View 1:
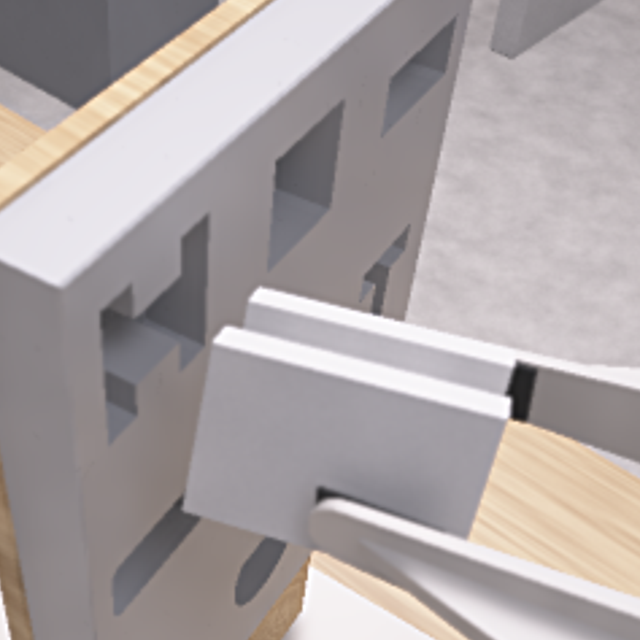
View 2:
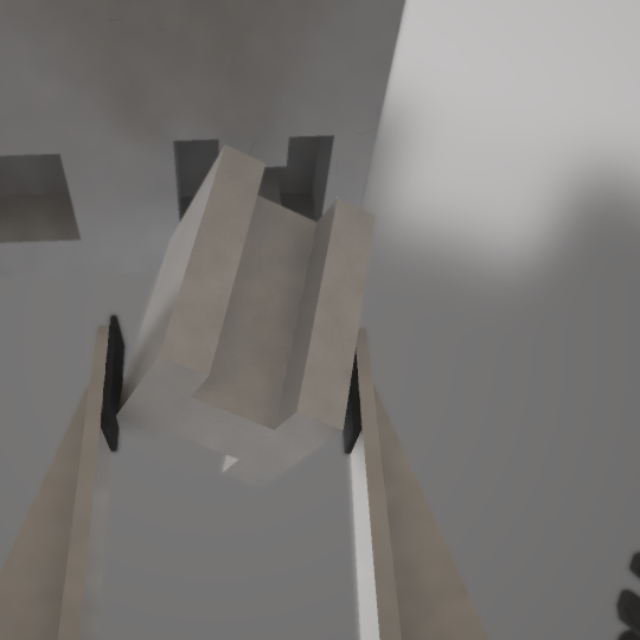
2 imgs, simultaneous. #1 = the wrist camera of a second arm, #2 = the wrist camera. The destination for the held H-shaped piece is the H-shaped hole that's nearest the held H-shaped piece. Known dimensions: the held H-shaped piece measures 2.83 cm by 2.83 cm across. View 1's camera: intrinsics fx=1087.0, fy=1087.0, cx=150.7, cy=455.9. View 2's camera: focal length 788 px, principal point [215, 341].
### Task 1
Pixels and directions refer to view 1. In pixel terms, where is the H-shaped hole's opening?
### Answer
[158, 331]
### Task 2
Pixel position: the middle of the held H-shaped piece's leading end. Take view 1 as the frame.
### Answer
[222, 395]
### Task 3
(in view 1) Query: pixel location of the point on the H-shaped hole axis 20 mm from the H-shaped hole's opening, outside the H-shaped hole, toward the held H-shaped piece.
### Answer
[264, 380]
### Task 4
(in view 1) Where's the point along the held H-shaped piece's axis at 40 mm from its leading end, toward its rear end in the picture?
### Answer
[472, 463]
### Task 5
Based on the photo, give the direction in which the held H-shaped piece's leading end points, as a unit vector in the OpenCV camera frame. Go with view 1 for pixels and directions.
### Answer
[-0.94, -0.27, 0.22]
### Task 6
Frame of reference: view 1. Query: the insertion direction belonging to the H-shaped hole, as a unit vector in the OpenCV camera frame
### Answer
[-0.82, -0.42, 0.39]
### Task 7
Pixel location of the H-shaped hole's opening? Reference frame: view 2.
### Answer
[251, 193]
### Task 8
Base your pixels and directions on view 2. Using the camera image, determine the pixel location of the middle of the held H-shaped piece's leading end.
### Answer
[266, 228]
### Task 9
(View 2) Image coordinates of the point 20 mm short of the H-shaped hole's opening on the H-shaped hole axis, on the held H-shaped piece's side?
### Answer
[258, 275]
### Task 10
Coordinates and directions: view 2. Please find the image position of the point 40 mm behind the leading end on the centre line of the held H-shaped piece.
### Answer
[218, 420]
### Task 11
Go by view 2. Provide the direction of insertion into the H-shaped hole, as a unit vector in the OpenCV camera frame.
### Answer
[-0.03, -0.85, 0.53]
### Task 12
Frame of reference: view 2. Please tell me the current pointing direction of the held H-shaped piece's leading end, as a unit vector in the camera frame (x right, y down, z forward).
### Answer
[0.22, -0.81, 0.54]
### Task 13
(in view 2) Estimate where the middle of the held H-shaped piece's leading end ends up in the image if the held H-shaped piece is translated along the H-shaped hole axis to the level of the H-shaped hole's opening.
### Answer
[261, 173]
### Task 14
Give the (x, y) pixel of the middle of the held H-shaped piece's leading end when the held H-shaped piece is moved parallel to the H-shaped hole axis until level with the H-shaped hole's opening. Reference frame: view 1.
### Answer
[152, 362]
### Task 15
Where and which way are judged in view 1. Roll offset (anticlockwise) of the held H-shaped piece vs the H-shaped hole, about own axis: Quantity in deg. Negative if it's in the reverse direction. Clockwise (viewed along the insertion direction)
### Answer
-22
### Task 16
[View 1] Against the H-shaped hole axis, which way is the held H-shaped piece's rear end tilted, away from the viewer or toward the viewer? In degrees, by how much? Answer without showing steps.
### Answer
away, 11°
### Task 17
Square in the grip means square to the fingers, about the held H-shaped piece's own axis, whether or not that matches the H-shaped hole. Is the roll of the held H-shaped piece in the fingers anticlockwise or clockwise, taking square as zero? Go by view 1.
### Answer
clockwise
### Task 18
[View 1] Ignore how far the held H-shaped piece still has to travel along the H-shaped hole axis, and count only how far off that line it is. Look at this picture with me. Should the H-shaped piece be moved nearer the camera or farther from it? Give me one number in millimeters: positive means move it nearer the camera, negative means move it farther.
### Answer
+3.1 mm
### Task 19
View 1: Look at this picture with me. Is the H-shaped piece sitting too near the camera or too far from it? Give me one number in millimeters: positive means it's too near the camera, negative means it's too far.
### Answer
-3.1 mm
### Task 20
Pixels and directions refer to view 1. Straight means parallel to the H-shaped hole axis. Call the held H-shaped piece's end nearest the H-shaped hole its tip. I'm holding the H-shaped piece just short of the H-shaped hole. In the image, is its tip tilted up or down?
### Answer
Down
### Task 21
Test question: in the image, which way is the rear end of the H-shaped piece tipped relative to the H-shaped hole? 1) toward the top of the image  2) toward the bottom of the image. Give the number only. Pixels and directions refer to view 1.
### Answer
1
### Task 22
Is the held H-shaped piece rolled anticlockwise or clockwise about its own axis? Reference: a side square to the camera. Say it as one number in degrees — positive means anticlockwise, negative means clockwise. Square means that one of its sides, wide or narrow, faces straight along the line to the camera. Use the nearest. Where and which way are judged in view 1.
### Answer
+24
